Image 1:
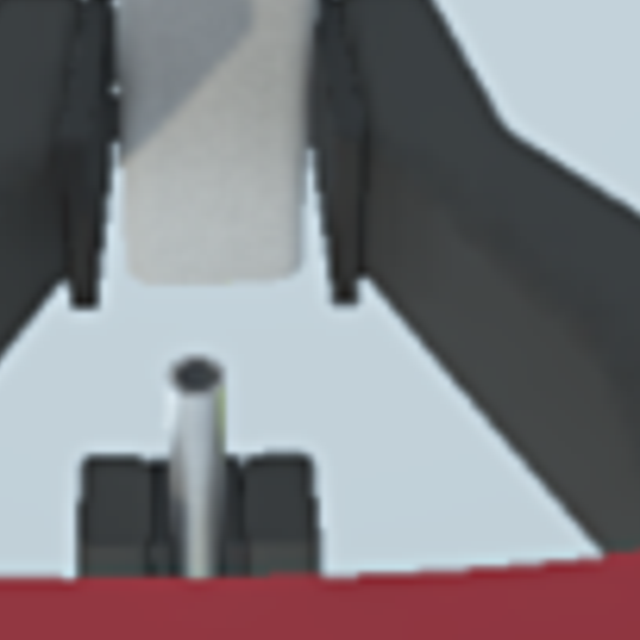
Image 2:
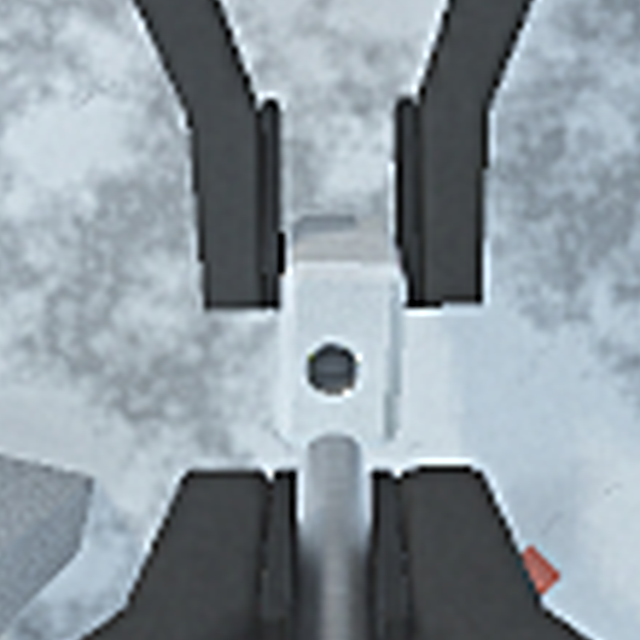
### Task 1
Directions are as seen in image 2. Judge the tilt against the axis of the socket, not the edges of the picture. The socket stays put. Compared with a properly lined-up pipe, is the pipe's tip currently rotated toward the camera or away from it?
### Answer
The tip is rotated 2.1° toward the camera.
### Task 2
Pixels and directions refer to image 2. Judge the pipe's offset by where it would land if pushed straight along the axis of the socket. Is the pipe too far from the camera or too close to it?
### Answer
Too far from the camera, by 3 mm.
